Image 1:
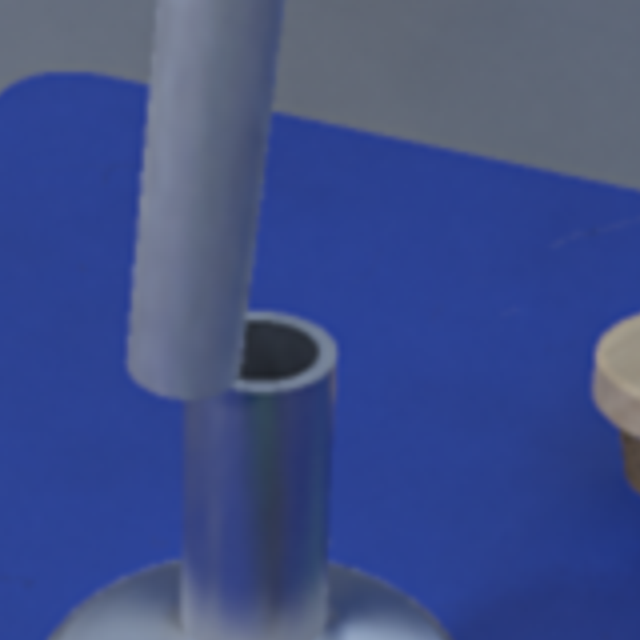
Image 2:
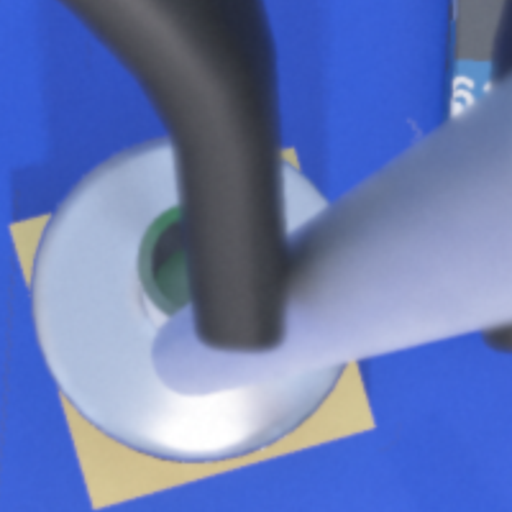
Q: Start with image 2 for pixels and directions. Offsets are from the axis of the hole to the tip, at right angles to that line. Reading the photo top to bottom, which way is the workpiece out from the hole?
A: Toward the bottom

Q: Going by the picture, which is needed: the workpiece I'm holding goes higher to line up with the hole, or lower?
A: higher

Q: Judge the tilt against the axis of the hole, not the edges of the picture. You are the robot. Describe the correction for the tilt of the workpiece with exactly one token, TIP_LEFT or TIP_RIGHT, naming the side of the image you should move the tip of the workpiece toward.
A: TIP_RIGHT

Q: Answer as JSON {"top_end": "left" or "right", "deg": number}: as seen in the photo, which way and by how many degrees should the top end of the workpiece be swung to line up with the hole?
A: {"top_end": "left", "deg": 7}
